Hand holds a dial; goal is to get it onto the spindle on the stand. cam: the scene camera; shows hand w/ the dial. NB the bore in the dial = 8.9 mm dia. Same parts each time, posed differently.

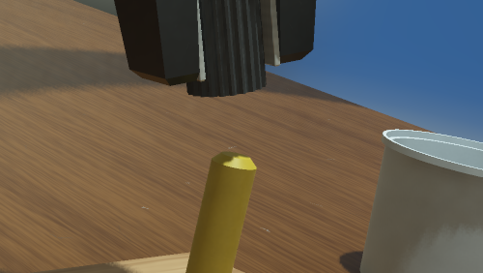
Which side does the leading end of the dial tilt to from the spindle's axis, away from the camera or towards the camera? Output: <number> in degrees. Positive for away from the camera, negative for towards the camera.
4
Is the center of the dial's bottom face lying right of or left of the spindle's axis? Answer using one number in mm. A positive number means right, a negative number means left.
-4.4
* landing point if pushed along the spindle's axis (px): [212, 149]
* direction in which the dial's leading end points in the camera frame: [0.13, 0.95, 0.30]

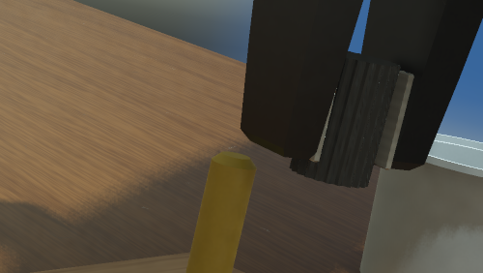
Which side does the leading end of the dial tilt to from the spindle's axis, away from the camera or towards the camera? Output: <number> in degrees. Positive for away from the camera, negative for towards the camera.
0
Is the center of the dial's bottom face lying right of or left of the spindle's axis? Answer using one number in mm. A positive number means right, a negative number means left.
17.4
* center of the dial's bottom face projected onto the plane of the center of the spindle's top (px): [328, 177]
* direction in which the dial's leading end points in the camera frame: [-0.19, 0.94, 0.28]

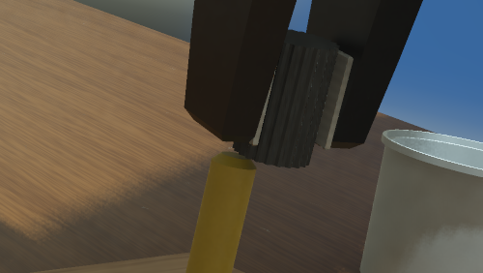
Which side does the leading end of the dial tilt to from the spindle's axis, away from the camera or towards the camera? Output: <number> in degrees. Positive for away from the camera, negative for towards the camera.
6
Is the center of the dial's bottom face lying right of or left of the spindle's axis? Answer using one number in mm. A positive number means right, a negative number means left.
6.3
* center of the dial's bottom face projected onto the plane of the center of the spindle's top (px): [269, 161]
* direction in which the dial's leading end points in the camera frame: [-0.16, 0.91, 0.37]

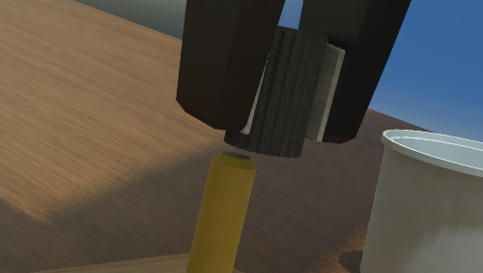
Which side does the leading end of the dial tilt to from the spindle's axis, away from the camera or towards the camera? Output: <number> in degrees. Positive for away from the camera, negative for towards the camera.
-1
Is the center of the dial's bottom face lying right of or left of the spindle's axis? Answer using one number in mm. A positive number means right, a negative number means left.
4.4
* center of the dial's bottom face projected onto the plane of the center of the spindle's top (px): [259, 158]
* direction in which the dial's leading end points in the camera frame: [-0.17, 0.95, 0.27]

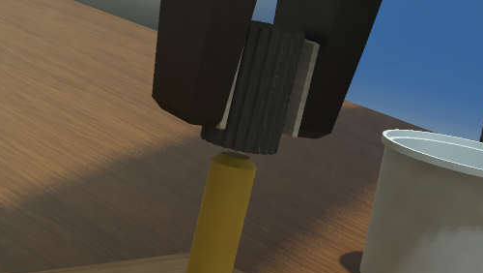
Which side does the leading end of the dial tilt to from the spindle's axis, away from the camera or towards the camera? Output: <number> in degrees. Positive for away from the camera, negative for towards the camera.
0
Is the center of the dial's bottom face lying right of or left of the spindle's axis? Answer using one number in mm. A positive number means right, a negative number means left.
0.0
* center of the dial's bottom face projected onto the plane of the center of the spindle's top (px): [235, 155]
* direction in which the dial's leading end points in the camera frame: [-0.18, 0.94, 0.28]

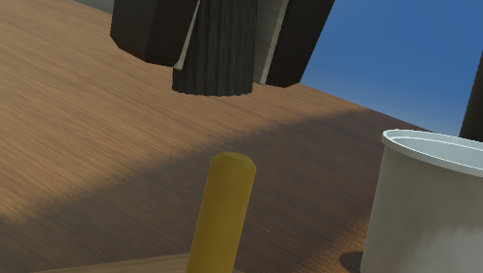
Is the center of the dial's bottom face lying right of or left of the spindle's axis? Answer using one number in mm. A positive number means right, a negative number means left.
-7.0
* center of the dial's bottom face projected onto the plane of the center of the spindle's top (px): [198, 150]
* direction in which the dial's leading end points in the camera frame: [-0.01, 0.96, 0.28]
